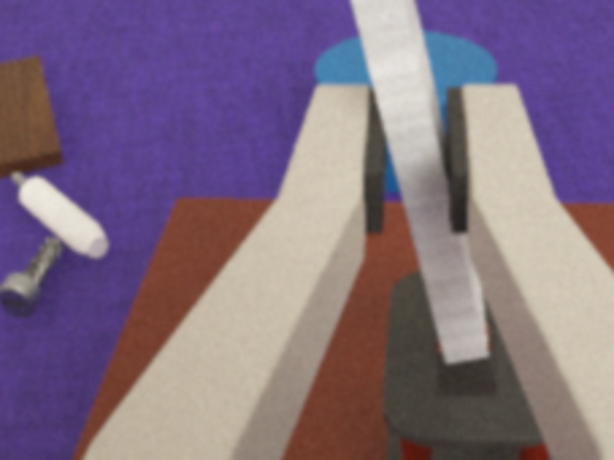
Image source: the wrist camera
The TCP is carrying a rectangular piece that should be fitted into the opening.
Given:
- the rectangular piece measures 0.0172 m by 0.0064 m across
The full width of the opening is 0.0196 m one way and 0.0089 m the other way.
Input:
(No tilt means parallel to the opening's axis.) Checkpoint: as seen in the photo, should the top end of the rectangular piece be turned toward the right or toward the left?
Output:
right

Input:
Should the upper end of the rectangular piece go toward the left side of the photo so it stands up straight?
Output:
No

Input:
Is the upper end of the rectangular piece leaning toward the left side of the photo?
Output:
Yes

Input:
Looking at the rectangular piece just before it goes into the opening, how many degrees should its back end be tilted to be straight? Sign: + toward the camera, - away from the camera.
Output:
+6°

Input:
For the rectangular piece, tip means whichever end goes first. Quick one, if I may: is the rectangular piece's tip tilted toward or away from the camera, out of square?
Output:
Toward

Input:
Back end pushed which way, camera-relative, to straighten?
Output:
Toward the camera.

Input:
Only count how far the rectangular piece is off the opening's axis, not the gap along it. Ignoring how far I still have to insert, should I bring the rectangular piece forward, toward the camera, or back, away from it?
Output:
I should bring it back.

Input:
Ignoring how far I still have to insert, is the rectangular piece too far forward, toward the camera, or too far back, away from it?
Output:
It's too far forward.

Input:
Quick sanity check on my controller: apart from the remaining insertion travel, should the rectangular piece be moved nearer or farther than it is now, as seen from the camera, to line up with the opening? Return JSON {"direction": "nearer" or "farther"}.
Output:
{"direction": "farther"}
